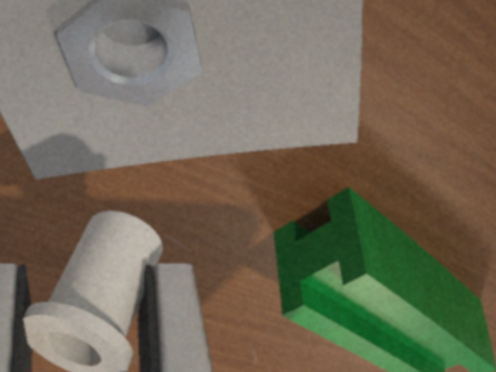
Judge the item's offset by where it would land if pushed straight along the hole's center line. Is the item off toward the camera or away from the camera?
away from the camera

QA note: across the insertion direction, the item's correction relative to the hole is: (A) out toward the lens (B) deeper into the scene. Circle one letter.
A

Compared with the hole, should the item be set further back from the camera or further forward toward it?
Further forward

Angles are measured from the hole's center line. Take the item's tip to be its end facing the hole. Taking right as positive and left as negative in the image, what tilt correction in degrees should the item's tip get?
-19°
